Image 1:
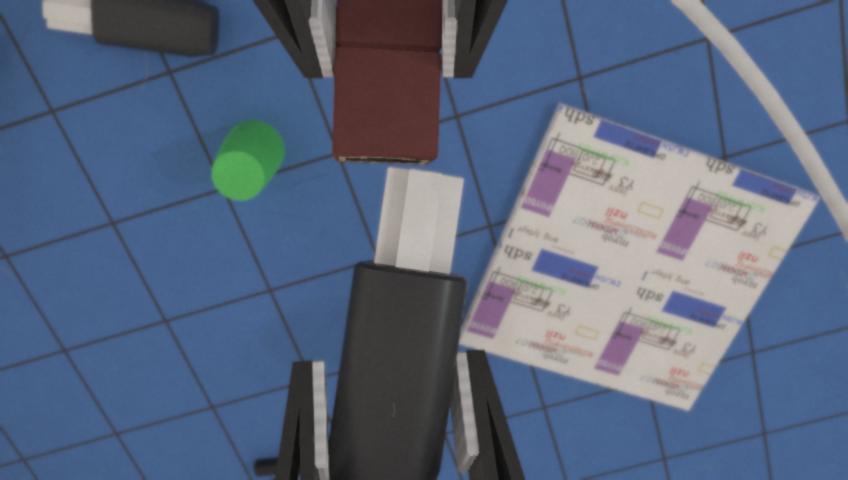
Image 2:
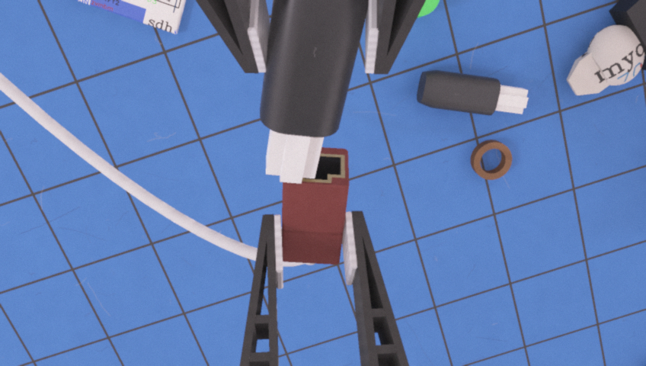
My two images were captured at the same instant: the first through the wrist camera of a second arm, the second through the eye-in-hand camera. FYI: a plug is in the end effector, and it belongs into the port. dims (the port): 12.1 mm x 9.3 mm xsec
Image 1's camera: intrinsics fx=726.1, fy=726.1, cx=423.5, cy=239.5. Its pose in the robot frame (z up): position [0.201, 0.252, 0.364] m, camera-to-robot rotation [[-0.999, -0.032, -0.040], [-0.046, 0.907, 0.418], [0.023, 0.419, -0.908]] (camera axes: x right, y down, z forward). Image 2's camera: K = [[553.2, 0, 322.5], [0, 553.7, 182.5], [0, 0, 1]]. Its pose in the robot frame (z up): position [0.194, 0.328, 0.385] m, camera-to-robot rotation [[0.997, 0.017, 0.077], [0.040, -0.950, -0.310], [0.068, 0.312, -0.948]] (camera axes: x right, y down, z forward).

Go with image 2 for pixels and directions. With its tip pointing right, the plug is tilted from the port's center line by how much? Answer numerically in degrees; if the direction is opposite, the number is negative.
-7
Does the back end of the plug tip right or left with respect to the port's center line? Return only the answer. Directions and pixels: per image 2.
Right
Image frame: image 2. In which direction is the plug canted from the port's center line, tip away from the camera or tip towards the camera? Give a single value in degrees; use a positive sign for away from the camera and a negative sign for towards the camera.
+1
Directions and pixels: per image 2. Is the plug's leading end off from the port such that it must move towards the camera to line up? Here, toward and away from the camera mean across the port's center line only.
No
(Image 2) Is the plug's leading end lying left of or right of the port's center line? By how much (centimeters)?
0.65 cm left
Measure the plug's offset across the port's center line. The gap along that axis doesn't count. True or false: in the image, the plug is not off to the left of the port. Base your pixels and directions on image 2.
False
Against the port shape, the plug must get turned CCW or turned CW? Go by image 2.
CW
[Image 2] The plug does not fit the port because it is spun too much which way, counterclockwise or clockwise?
counterclockwise
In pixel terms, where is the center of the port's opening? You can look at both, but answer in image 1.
(383, 160)
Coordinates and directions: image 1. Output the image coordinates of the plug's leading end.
(425, 173)
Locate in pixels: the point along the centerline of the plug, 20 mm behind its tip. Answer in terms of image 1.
(407, 300)
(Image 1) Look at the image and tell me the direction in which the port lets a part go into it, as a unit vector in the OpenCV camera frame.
[0.03, -1.00, -0.04]
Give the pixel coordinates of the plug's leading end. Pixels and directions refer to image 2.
(290, 168)
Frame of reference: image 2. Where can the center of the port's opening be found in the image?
(316, 164)
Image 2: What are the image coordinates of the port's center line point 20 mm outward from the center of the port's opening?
(321, 96)
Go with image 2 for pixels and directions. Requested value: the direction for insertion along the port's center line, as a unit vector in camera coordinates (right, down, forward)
[-0.06, 0.76, 0.65]
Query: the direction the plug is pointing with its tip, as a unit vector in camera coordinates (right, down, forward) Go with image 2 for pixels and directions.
[-0.18, 0.73, 0.66]
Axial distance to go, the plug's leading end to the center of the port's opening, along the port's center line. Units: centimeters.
0.21 cm
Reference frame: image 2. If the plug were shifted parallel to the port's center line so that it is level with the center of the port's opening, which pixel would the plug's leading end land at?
(289, 174)
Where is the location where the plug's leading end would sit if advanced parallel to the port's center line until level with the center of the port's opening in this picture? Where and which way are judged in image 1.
(426, 160)
